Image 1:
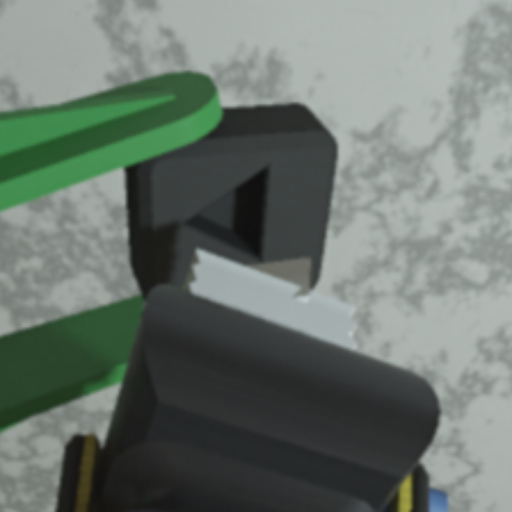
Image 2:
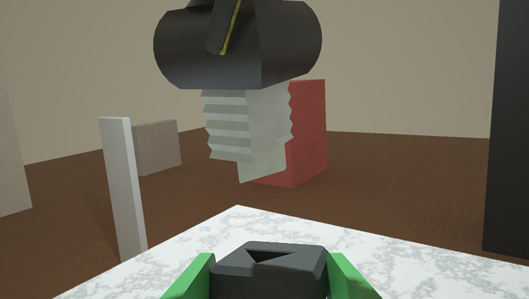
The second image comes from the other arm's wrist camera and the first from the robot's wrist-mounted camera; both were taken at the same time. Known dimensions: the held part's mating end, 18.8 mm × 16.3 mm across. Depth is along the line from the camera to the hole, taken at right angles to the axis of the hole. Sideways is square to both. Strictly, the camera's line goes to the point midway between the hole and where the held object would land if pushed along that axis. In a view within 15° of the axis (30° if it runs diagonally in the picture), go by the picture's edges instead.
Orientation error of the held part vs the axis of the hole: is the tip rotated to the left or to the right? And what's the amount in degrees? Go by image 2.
Right, 5.9 degrees
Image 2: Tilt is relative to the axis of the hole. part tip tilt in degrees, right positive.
5.9
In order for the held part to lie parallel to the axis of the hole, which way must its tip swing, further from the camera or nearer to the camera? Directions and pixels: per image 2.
Nearer
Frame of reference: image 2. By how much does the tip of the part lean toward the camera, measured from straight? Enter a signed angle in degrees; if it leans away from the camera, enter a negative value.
-20.5°
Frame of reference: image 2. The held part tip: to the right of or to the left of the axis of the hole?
Left
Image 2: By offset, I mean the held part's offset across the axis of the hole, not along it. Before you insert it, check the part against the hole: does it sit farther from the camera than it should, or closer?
Closer
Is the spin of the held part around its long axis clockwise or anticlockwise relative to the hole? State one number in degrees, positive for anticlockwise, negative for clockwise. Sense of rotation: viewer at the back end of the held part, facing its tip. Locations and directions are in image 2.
-16.4
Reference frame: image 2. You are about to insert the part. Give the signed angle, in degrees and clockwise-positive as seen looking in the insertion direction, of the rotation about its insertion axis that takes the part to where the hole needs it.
-16.4°
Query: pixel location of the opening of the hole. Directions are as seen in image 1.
(237, 218)
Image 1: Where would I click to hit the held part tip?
(262, 290)
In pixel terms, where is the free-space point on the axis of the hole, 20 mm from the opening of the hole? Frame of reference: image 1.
(269, 269)
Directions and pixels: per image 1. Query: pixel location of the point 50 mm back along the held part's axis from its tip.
(246, 485)
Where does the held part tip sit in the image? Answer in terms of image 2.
(256, 172)
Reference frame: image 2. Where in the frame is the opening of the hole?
(266, 253)
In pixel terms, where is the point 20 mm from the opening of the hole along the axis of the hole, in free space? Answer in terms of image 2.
(266, 199)
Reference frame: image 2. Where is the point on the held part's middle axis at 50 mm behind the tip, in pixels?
(241, 27)
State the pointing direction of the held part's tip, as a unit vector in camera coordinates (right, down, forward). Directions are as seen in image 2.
[0.09, 0.94, 0.32]
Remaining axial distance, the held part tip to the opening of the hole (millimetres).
30 mm
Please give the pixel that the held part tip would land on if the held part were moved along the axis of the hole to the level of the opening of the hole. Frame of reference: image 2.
(255, 257)
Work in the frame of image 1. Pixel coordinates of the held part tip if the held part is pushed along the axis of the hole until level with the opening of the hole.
(214, 209)
